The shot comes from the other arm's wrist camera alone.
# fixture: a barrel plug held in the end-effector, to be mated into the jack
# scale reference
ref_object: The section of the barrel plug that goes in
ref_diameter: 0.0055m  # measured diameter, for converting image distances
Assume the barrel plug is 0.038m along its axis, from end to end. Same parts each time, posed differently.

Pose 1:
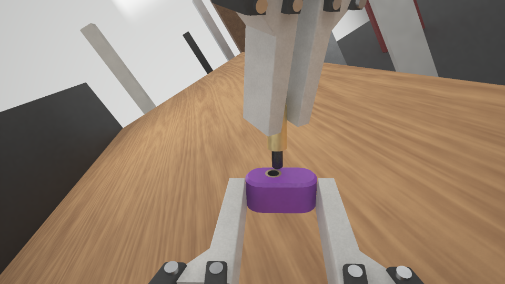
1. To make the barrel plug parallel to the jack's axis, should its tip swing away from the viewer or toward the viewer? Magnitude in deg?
1° away
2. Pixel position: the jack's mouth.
(273, 173)
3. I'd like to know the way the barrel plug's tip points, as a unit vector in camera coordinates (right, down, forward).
[0.05, 0.92, 0.39]

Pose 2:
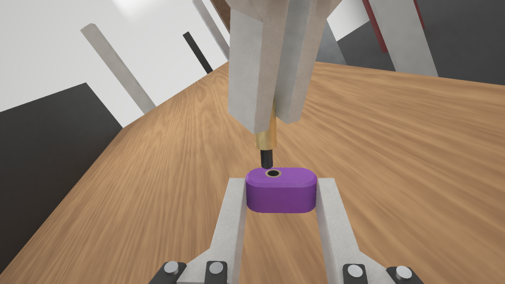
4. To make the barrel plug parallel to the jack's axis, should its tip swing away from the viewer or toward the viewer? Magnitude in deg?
0°
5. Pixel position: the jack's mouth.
(273, 173)
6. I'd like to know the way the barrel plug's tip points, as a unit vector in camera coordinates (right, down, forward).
[0.06, 0.91, 0.41]

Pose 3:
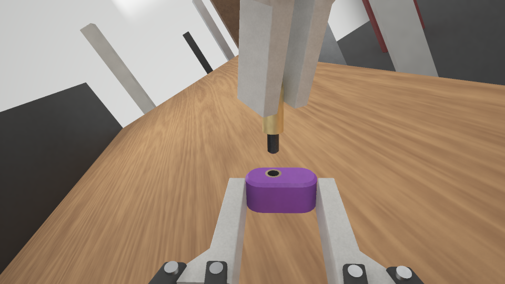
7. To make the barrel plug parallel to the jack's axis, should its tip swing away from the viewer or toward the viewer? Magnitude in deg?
0°
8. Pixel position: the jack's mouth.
(273, 173)
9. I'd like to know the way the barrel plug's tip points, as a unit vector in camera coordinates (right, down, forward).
[0.03, 0.91, 0.41]

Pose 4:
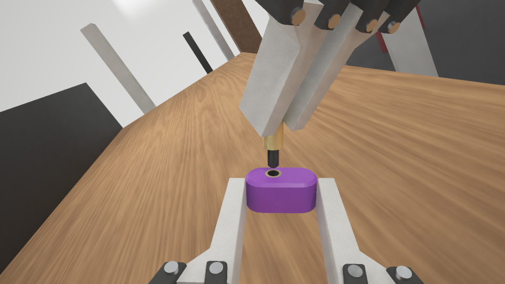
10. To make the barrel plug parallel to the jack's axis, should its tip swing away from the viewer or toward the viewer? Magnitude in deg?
1° toward
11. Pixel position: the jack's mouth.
(273, 173)
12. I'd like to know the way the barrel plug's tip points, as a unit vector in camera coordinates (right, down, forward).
[0.04, 0.90, 0.42]
